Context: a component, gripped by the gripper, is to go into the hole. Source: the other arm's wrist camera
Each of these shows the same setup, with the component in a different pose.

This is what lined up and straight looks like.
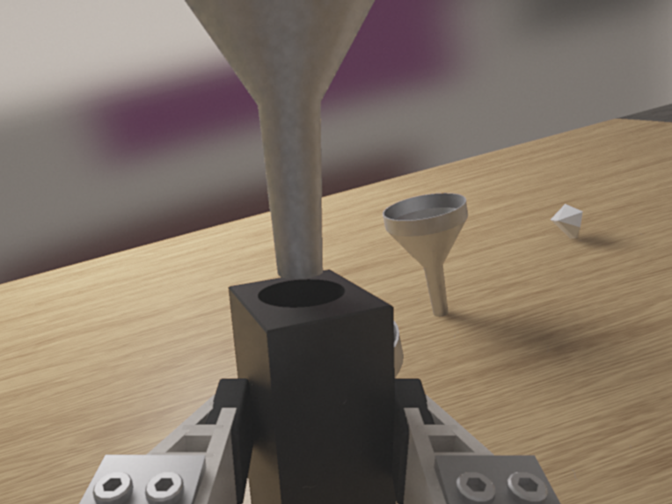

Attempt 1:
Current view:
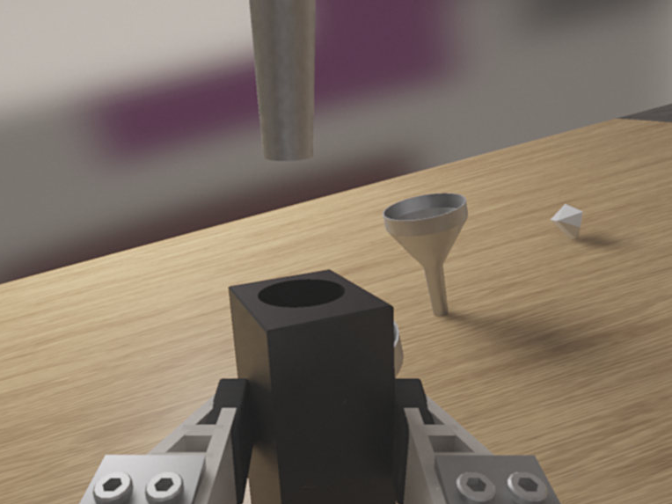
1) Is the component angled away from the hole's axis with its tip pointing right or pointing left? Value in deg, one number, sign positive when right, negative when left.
-2
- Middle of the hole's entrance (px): (301, 292)
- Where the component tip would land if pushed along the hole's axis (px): (297, 295)

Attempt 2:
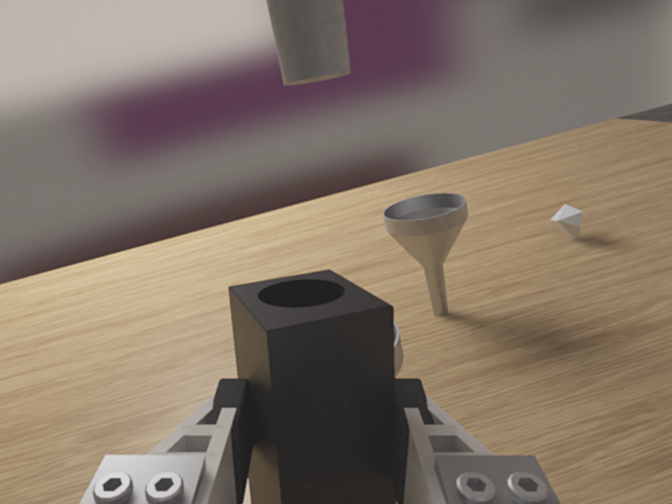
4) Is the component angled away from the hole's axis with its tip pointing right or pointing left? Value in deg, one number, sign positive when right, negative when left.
7
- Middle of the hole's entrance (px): (301, 292)
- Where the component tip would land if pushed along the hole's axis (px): (330, 339)

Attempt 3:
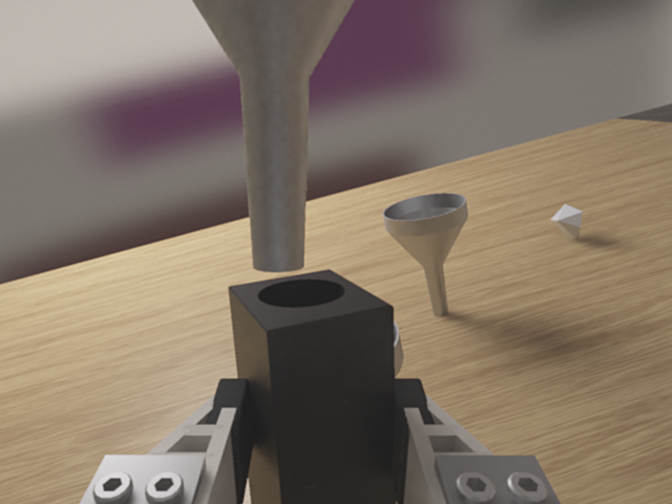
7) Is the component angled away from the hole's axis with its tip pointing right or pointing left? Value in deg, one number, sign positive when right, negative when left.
-3
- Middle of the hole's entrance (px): (301, 292)
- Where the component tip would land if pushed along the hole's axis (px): (281, 310)

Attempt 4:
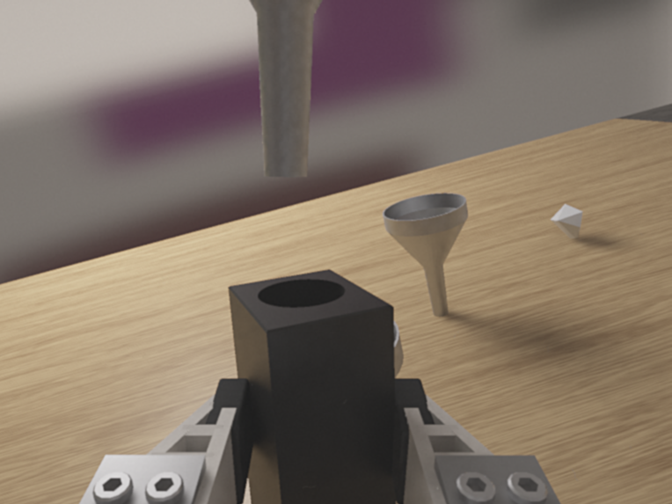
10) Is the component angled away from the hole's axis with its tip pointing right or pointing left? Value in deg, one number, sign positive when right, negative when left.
-4
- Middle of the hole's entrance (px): (301, 292)
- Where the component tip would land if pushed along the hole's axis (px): (292, 275)

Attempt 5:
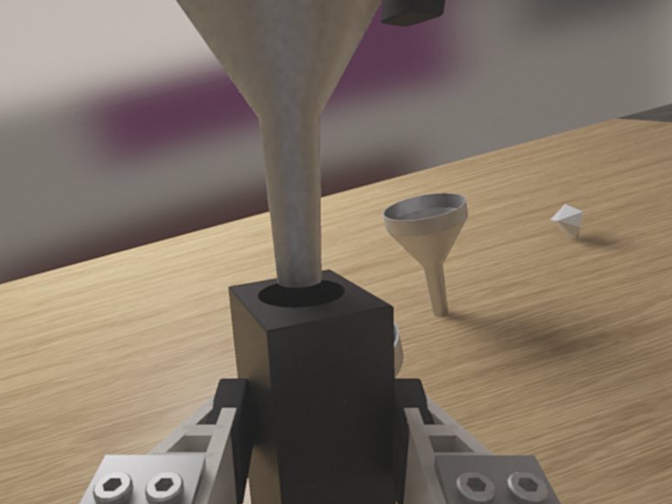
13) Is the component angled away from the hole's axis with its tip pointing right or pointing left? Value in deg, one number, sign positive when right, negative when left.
0
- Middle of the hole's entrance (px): (301, 292)
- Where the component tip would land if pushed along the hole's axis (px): (300, 289)

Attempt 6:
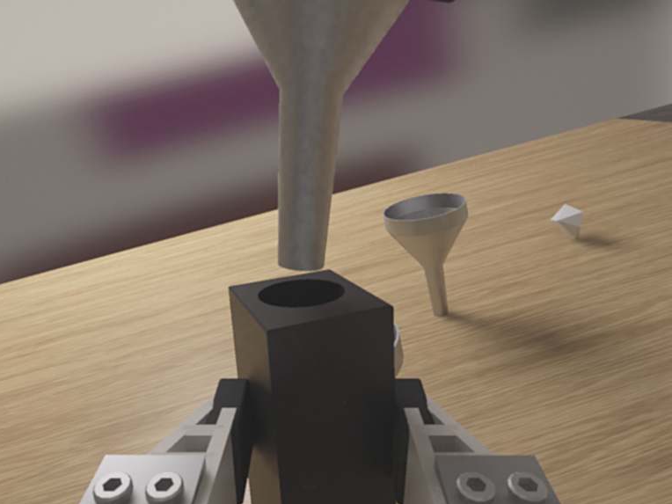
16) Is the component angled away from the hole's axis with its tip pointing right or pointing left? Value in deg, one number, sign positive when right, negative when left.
-7
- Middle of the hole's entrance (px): (301, 292)
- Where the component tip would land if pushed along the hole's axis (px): (302, 294)
